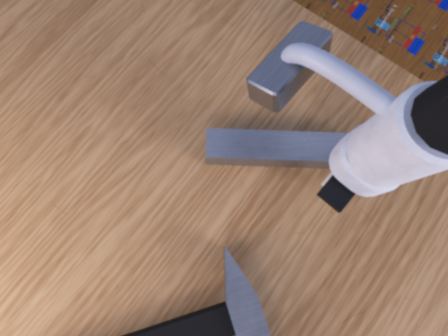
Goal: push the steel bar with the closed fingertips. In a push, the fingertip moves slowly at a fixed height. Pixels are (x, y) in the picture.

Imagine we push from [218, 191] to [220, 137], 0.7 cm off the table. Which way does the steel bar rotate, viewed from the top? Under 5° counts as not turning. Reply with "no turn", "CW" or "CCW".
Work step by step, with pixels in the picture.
In the picture, it goes mostly up.
The center of mass is at [283, 149].
The push's line passes left of the center of mass.
Pushing up, left of the center of mass, turns it clockwise.
Answer: CW
